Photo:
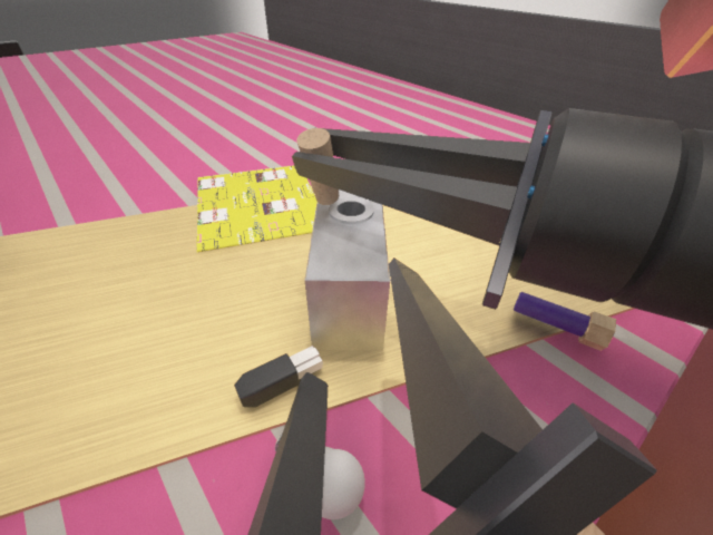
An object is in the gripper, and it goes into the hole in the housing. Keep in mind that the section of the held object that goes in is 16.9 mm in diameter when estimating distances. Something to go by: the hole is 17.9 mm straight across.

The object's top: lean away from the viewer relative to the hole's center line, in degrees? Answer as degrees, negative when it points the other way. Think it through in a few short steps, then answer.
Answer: Tip at (327, 196)
30 mm back along its center line: (318, 157)
If it were straight, that would be at (325, 150)
The difference has a component of 5.2 px toward the viewer
At about 0.75 px/mm, that's 5.2 / 0.75 = 6.9 mm
Its top leans asin(6.9 / 30) = 13° that way, so its tip points away from the viewer
Final answer: -13

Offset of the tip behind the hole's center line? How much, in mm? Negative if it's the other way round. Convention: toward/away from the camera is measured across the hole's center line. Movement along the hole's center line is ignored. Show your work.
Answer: Tip at (327, 196), hole at (351, 208)
Gap along the axis ≈ 3.1 mm
Pushed straight in, it lands at (327, 200)
Its miss has a component of 7.9 px away from the viewer
Scale that way ≈ 0.84 px/mm
Offset = 7.9 / 0.84 = 9.4 mm
Final answer: +9.4
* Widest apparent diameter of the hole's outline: 29 px
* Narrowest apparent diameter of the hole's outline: 15 px
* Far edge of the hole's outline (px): (350, 201)
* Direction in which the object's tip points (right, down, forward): [0.12, 0.57, 0.81]
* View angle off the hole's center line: 58°
